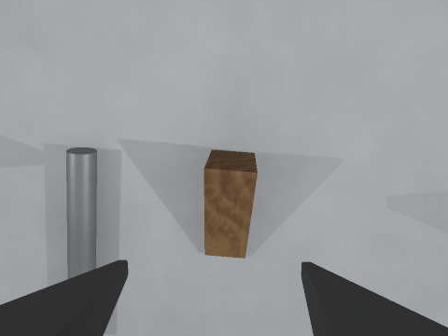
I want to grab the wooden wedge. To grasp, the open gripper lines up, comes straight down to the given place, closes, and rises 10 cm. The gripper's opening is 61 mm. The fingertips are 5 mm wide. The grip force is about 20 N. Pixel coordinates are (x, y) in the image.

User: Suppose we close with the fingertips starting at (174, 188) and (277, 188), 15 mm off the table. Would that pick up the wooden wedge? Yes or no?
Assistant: Yes
